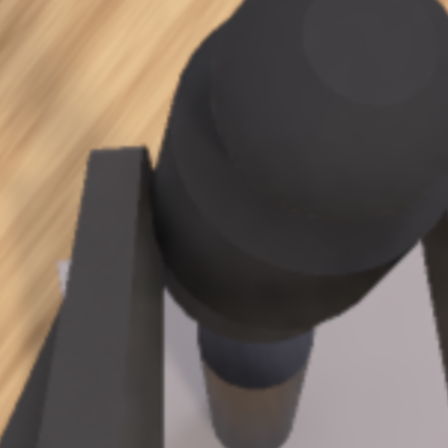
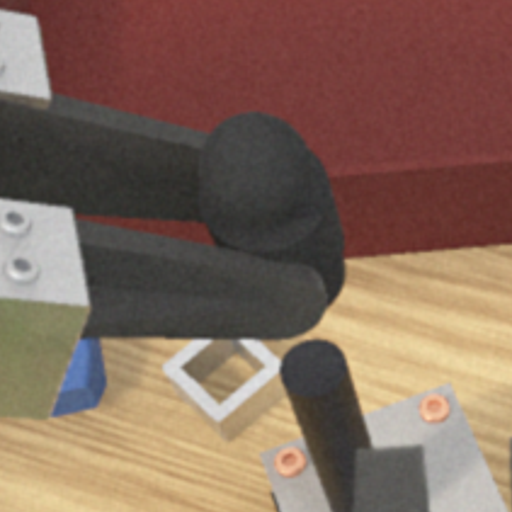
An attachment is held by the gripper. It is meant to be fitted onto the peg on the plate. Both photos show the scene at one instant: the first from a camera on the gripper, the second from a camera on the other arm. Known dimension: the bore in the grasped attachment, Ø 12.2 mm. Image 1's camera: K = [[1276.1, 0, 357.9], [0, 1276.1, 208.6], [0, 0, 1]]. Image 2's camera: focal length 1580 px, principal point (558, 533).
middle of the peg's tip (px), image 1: (255, 331)
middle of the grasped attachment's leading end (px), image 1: (256, 242)
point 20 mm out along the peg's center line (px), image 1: (257, 282)
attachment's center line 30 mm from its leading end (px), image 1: (336, 101)
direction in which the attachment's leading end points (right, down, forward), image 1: [-0.23, 0.31, 0.92]
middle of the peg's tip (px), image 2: (313, 367)
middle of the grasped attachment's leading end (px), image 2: (292, 274)
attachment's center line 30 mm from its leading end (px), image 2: (258, 174)
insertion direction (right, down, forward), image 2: [0.05, 0.45, 0.89]
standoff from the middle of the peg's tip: 26.6 mm
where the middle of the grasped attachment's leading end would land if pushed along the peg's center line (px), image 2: (322, 364)
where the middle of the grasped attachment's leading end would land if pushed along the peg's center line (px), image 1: (254, 314)
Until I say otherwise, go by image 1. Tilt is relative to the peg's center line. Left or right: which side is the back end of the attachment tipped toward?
Right
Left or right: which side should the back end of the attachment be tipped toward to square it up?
Left
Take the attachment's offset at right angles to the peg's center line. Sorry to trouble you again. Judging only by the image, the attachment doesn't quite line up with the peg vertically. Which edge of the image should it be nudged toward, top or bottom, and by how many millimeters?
Bottom, 1.7 mm
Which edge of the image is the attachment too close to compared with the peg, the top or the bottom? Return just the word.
top
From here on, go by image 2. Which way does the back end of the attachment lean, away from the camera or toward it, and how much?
Toward the camera, 8.8 degrees.
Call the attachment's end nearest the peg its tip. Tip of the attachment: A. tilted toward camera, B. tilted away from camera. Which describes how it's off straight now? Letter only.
B
